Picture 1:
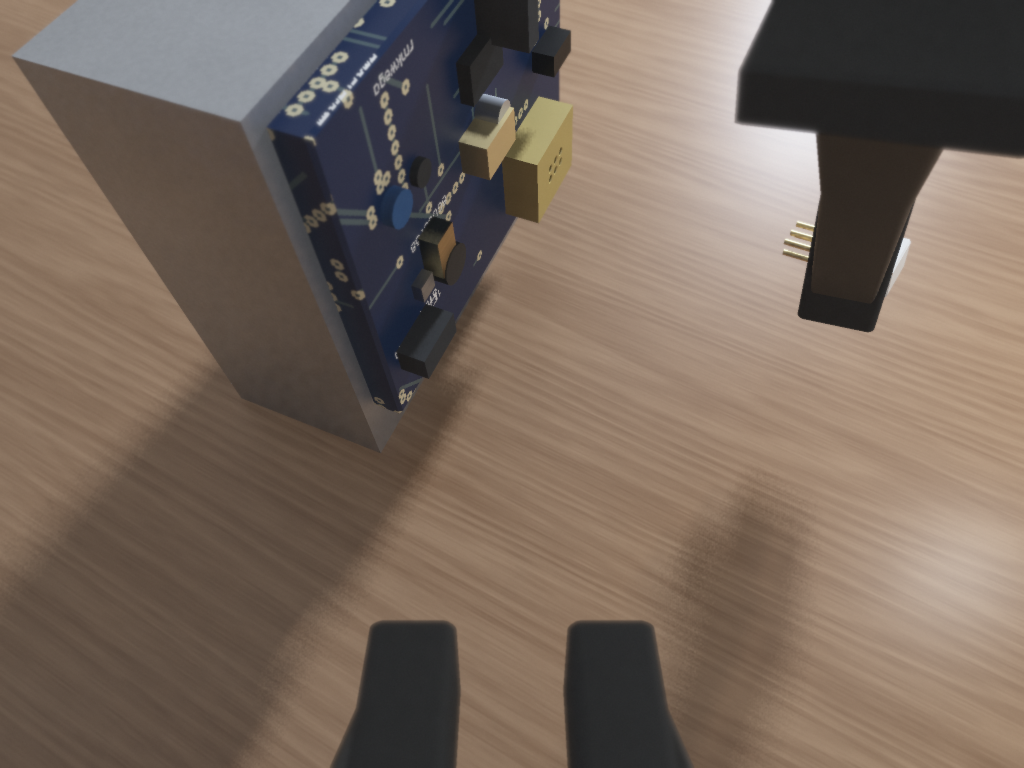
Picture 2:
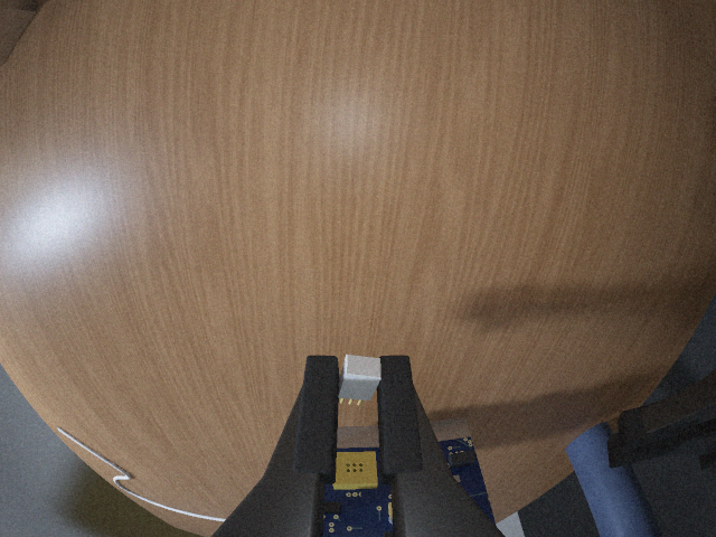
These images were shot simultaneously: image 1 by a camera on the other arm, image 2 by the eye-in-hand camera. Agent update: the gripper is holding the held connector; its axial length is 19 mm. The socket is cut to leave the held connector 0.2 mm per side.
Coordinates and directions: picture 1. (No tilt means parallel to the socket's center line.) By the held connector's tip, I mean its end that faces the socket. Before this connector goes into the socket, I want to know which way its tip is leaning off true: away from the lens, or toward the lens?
Away from the lens
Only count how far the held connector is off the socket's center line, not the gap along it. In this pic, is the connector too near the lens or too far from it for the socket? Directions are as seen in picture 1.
Too far
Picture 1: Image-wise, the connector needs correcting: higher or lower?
Higher
